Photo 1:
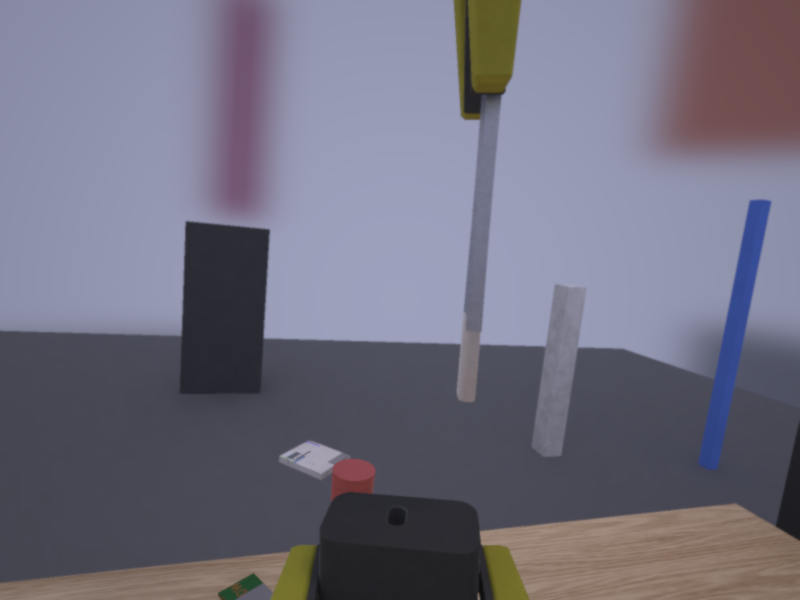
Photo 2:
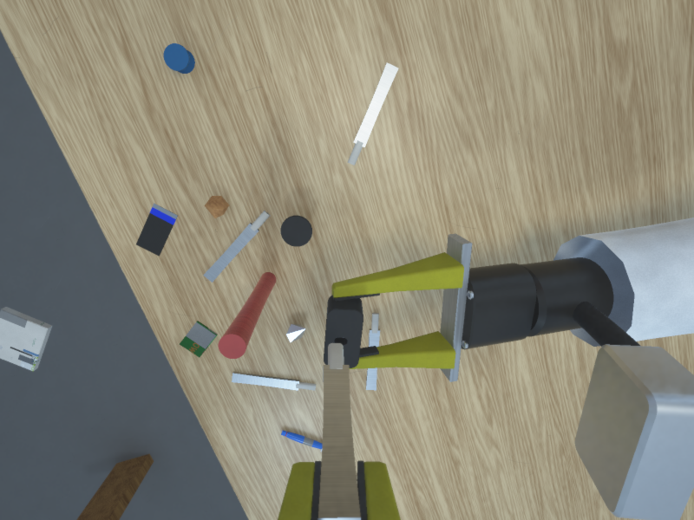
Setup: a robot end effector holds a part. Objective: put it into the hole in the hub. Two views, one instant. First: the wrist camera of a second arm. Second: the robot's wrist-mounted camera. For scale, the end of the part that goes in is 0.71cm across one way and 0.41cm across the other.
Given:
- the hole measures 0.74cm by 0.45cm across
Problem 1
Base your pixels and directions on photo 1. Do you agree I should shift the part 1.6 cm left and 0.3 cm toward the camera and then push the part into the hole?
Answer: No. Swing the part's rear end 2° left, pivoting on its tip. Twist it 3° clockwise, as seen from its rear end. Then make that move, and guide it straight in.

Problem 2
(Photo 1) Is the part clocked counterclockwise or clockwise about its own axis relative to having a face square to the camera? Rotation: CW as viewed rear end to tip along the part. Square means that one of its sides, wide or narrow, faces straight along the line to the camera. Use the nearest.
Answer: counterclockwise

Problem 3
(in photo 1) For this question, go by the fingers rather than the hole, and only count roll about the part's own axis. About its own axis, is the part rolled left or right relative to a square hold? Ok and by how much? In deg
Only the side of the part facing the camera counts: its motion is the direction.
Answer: 1° left
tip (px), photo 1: (465, 397)
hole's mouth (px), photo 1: (396, 515)
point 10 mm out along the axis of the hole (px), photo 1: (397, 476)
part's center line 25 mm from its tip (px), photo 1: (474, 294)
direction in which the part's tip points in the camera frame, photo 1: [-0.06, 0.99, 0.15]
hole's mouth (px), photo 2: (340, 341)
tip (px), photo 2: (335, 346)
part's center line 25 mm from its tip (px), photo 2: (336, 379)
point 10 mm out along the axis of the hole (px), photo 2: (340, 351)
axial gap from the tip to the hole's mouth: 3.0 cm
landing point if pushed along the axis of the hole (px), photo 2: (336, 316)
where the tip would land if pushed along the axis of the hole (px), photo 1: (460, 511)

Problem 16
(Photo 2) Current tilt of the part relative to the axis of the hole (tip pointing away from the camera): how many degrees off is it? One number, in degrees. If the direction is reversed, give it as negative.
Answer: +2
